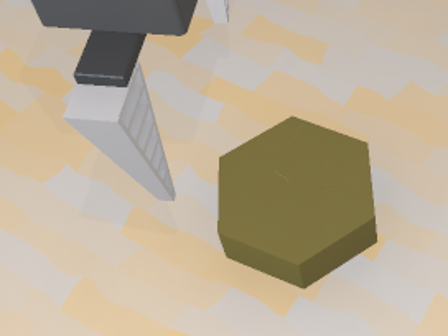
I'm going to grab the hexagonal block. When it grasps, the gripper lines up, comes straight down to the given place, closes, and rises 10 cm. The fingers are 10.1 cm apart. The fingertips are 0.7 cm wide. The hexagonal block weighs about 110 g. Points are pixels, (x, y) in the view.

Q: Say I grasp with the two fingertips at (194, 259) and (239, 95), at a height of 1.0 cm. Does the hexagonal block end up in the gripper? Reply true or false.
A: false
